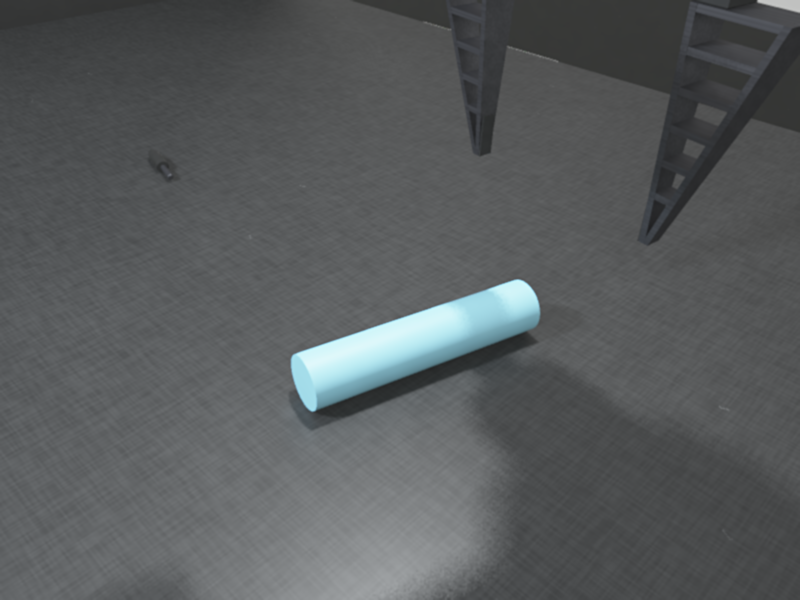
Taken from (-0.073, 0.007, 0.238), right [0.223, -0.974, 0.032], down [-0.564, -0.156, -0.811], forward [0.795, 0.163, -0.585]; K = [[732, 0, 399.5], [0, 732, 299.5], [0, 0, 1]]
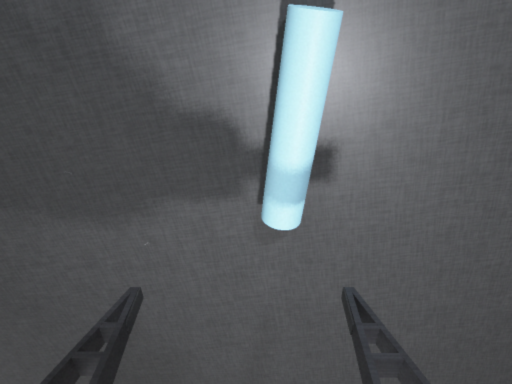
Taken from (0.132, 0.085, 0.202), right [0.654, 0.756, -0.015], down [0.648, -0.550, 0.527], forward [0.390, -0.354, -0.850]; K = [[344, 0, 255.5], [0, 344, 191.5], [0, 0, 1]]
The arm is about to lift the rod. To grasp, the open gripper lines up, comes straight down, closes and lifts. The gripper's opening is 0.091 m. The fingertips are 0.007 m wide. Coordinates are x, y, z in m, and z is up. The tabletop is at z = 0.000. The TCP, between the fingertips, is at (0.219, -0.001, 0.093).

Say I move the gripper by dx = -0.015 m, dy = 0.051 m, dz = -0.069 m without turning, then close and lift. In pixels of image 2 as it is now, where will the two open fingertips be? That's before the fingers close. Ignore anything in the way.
(216, 140) and (380, 139)

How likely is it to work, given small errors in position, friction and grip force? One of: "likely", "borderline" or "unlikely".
unlikely

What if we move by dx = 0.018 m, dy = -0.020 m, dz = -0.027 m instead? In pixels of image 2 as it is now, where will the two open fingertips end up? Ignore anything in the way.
(159, 287) and (320, 287)

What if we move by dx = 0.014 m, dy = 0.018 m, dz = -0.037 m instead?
(203, 238) and (371, 238)

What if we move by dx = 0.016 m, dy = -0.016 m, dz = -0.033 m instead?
(163, 274) and (322, 274)

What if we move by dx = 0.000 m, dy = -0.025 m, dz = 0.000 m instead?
(109, 315) and (297, 316)

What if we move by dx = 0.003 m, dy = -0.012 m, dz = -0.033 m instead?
(151, 258) and (315, 257)

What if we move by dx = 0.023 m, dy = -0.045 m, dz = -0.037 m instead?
(142, 298) and (288, 298)

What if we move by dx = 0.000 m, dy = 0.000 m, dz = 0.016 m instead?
(131, 321) and (349, 322)

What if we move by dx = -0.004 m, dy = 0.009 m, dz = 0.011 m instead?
(139, 299) and (359, 299)
